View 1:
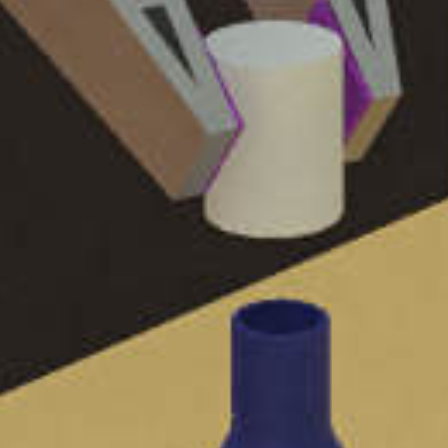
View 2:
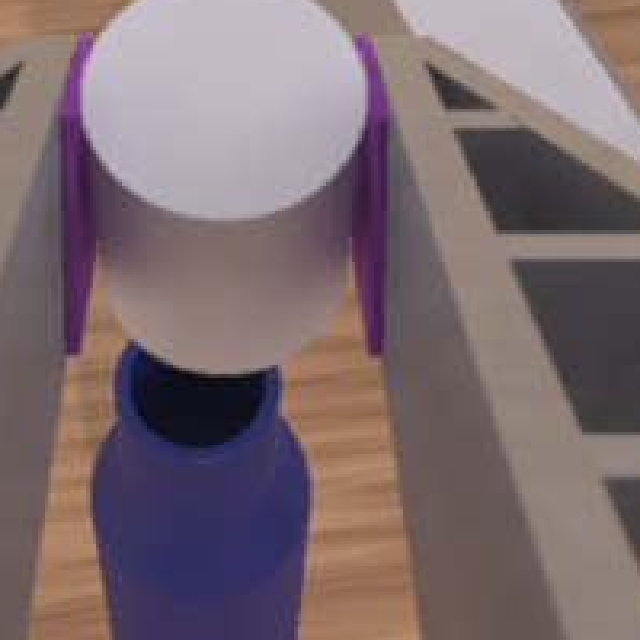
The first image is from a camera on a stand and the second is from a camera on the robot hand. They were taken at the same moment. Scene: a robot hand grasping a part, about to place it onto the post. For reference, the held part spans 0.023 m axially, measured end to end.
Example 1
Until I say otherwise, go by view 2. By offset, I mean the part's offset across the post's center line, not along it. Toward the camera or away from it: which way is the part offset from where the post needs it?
Away

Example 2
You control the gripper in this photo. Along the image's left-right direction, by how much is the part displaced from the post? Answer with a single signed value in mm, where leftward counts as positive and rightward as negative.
-2 mm
